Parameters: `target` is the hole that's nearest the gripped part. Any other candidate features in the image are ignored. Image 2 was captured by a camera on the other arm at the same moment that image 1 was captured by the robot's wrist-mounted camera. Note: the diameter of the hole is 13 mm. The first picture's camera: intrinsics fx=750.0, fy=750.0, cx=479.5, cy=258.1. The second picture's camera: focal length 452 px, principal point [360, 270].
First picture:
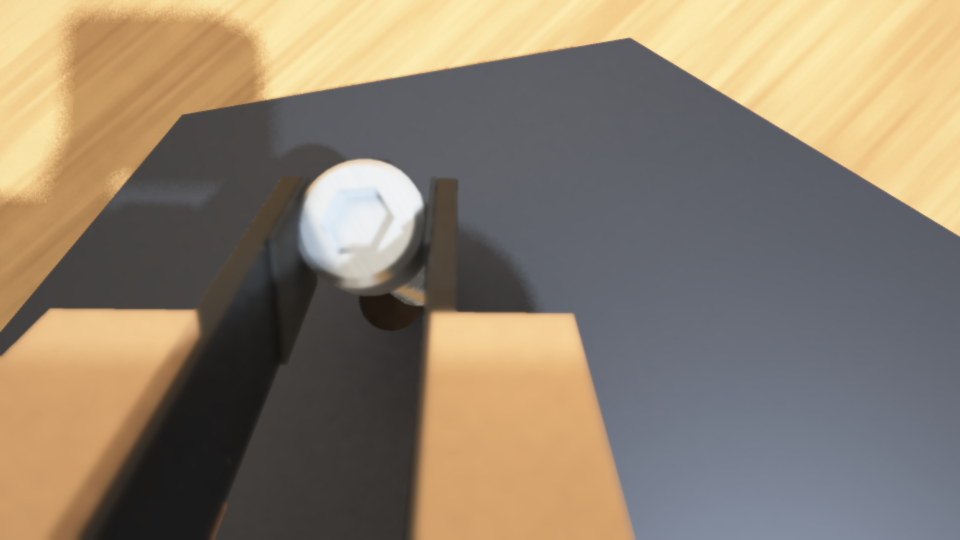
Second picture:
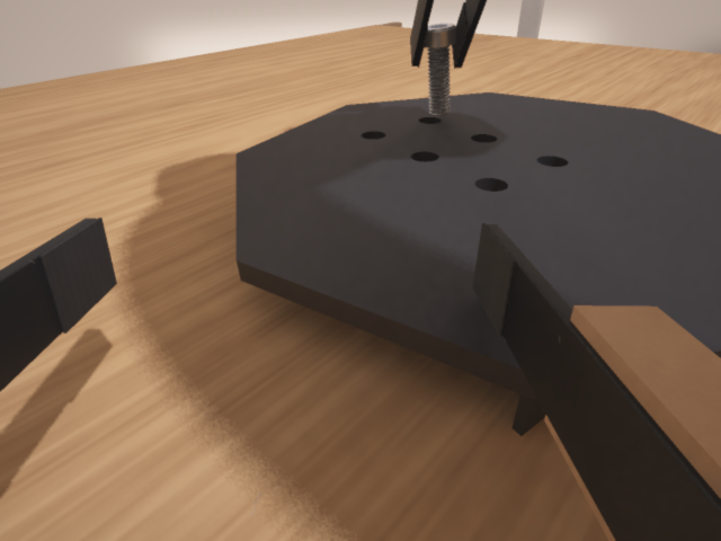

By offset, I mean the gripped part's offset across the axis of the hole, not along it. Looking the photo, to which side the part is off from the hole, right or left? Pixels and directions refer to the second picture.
Right

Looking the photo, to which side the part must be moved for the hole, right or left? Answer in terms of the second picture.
Left

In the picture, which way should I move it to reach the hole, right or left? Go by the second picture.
left

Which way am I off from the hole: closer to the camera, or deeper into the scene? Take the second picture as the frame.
Deeper into the scene.

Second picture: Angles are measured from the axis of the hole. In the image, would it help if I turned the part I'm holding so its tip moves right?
No

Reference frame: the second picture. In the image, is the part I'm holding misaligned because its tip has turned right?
Yes

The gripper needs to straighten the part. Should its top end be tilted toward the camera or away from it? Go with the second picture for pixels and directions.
away
